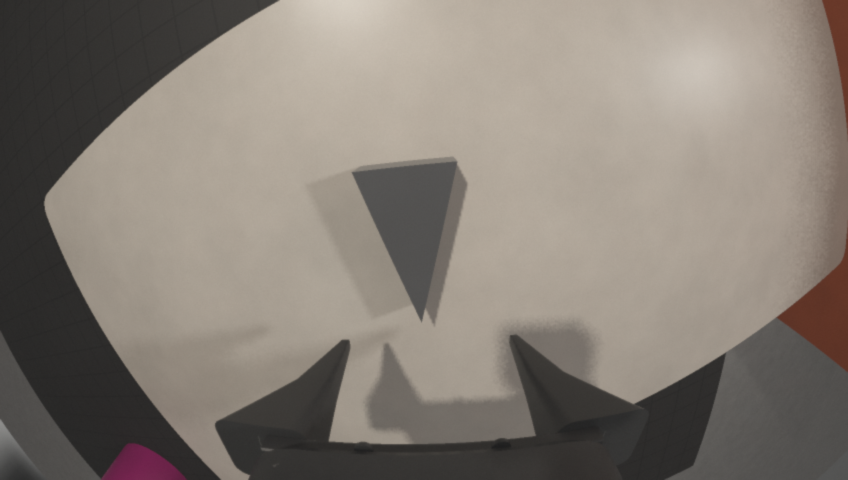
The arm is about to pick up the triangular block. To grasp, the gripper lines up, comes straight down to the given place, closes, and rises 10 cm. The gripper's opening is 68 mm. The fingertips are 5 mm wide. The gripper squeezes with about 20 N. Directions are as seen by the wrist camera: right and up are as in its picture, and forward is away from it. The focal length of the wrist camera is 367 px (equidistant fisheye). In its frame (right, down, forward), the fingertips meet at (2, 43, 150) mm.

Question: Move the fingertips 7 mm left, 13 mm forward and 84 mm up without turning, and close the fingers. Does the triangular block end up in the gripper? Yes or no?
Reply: No

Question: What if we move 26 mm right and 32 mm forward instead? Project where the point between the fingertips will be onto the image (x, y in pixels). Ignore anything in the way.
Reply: (479, 325)

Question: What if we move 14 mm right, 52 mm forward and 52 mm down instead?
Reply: (451, 401)
